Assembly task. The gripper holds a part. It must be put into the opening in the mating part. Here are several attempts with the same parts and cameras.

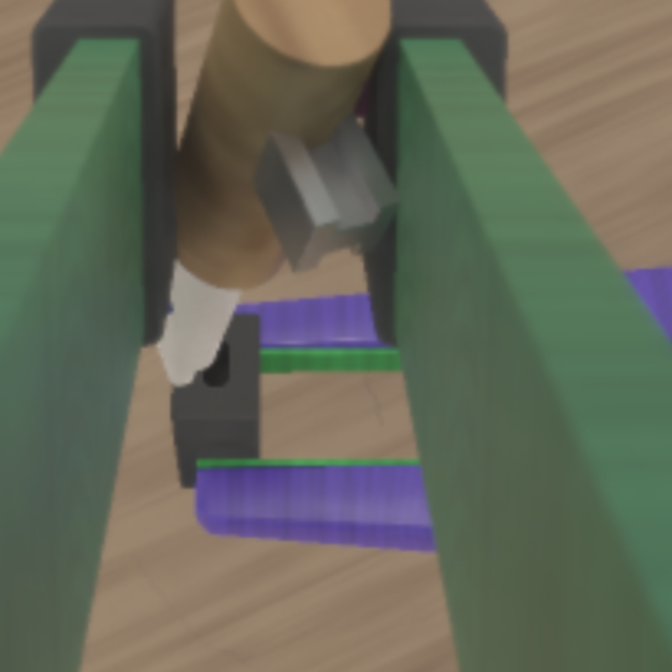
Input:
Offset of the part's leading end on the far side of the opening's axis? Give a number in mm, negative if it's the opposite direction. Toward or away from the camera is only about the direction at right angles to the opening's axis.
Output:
-10.2
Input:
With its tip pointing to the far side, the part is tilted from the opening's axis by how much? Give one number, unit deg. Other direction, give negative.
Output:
+2
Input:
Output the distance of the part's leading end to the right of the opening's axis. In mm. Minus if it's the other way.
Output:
-4.5
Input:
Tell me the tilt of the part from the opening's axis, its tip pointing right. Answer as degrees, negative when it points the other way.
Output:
-12
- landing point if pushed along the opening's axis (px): (186, 453)

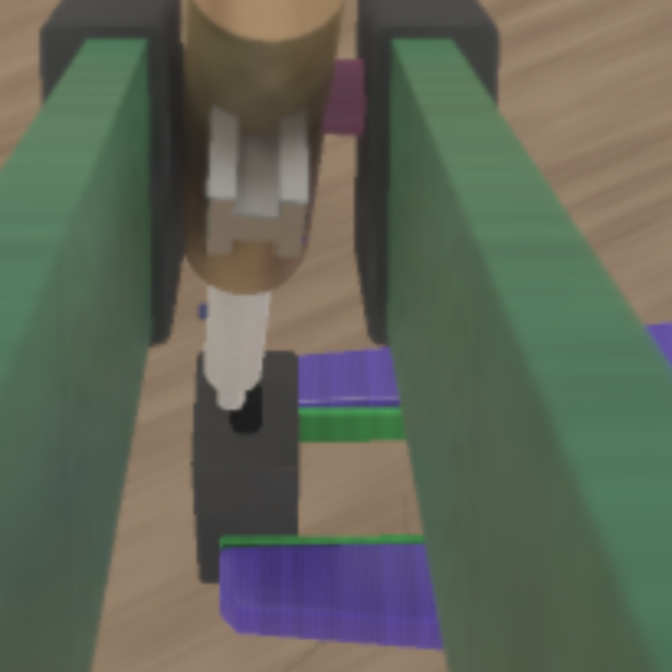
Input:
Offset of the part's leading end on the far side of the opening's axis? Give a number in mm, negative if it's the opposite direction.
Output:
+1.2
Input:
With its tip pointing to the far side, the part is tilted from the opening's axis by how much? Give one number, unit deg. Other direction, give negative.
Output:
+6
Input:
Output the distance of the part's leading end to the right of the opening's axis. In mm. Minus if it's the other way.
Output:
-1.5
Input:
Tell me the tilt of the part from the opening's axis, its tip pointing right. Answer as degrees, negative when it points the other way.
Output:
-3
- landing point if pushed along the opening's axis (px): (231, 396)

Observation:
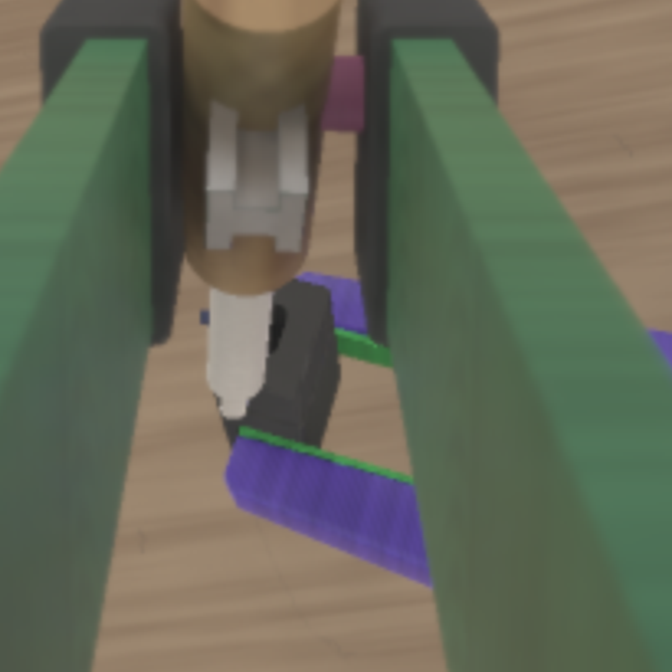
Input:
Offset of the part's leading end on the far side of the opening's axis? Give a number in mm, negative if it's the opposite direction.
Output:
-9.8
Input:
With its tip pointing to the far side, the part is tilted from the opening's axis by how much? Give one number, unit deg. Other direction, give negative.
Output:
-3
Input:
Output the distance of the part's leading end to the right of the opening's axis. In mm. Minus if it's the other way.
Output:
-5.3
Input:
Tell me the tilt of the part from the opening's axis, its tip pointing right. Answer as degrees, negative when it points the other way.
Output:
-10
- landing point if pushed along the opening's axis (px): (243, 428)

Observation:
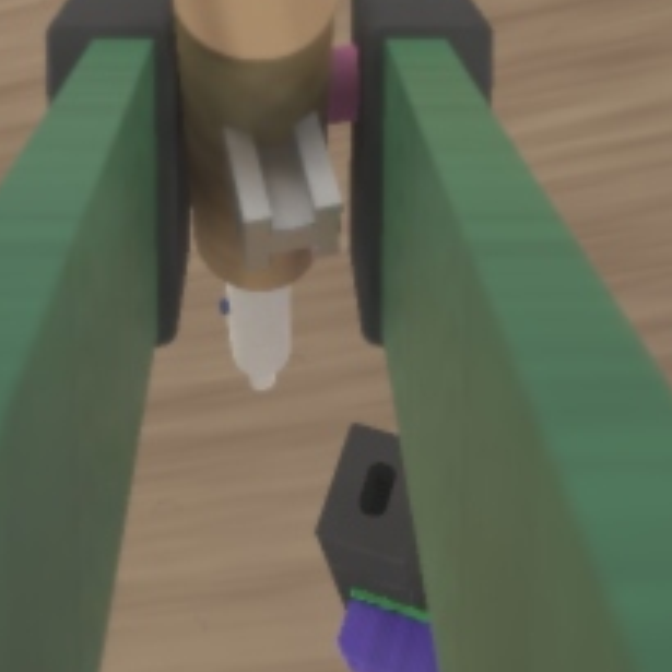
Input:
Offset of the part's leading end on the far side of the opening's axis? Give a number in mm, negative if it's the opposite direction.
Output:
+5.9
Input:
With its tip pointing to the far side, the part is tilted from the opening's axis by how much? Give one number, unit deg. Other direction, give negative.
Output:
+7
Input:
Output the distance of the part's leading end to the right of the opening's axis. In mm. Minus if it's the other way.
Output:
-7.6
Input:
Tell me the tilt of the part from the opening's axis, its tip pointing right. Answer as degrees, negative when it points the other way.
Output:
-9
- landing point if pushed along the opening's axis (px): (296, 464)

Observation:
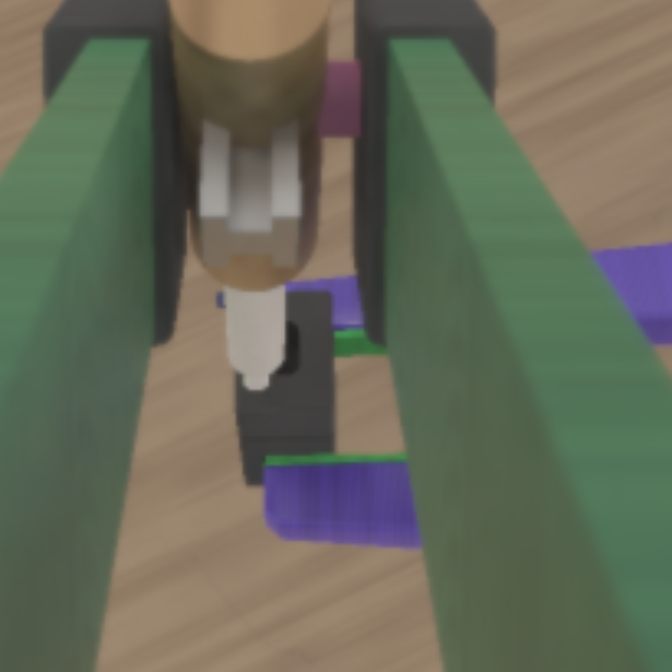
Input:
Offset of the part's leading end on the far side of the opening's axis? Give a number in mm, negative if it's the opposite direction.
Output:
-3.7
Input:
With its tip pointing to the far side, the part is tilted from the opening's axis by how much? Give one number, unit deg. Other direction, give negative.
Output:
-1
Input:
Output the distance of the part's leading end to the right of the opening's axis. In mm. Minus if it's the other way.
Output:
-3.1
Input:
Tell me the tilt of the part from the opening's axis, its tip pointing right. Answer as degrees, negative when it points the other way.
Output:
-2
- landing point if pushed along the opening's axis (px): (258, 384)

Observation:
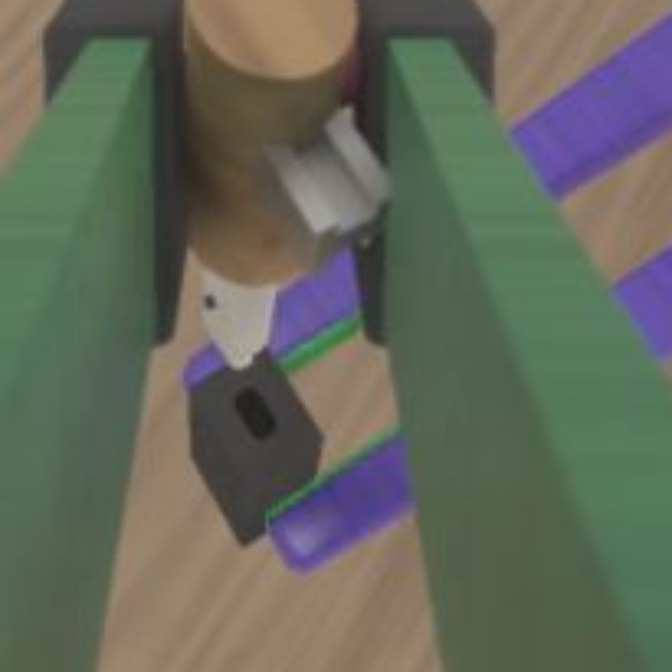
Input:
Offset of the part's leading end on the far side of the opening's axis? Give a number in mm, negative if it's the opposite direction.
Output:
+0.9
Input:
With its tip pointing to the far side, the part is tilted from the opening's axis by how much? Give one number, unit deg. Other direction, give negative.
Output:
0
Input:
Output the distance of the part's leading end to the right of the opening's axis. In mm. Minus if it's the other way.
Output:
-2.8
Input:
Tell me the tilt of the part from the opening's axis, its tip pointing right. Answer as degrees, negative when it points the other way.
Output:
-2
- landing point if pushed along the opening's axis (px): (231, 404)

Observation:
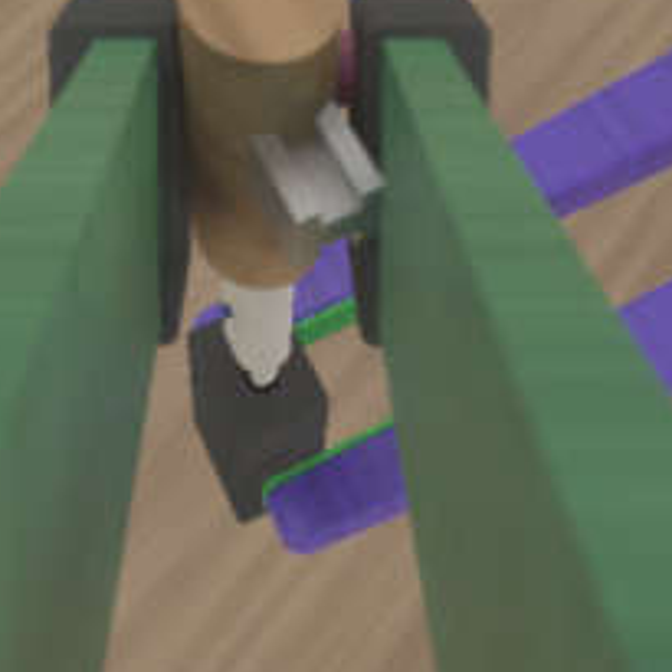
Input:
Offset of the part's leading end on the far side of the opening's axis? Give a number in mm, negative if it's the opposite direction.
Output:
0.0
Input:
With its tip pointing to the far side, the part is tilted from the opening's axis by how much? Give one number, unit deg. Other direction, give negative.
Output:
0
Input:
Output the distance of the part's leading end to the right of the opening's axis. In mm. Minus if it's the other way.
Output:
0.0
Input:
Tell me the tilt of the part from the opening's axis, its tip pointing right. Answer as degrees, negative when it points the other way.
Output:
0
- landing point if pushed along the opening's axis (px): (256, 366)

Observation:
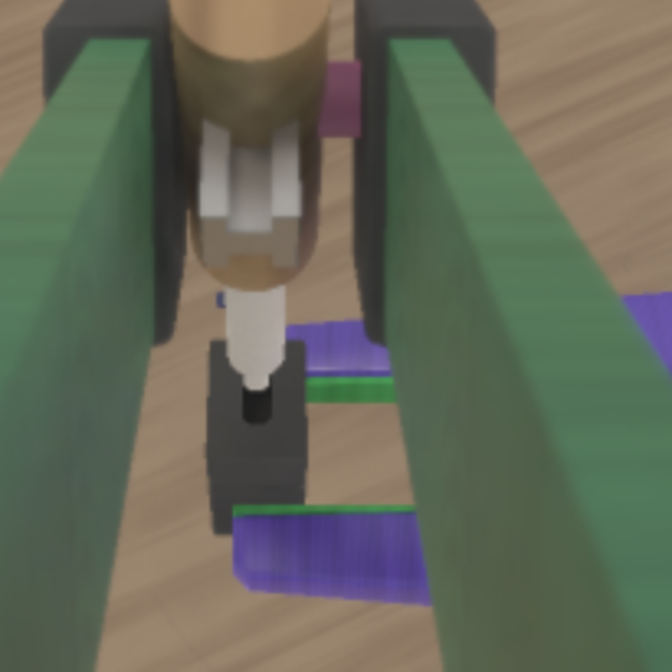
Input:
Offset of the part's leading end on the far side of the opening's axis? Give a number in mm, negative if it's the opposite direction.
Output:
0.0
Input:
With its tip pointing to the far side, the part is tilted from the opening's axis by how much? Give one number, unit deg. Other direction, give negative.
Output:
0
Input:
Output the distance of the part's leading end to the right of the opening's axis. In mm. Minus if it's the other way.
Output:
0.0
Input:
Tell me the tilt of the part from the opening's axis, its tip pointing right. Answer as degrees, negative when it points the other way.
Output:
0
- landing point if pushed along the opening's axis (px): (257, 396)
